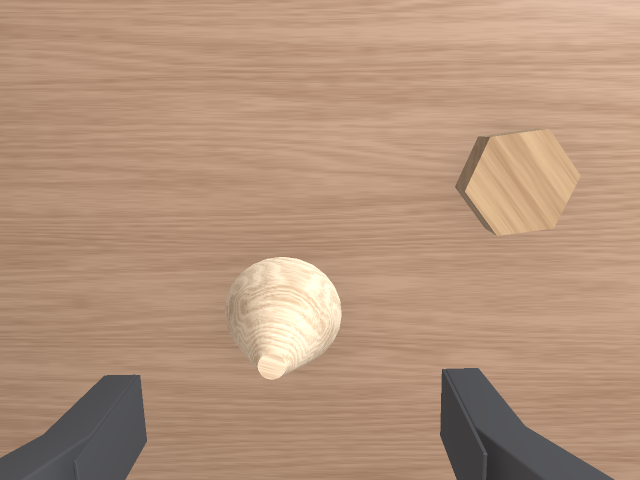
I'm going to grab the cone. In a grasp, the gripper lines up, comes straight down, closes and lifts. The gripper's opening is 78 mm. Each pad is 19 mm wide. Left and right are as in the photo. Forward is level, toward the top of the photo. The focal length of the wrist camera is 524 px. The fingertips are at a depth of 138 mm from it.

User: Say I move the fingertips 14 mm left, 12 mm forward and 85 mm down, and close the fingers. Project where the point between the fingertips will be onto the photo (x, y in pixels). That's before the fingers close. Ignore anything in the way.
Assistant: [271, 272]

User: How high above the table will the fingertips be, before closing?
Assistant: 35 mm

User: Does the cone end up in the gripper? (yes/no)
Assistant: no
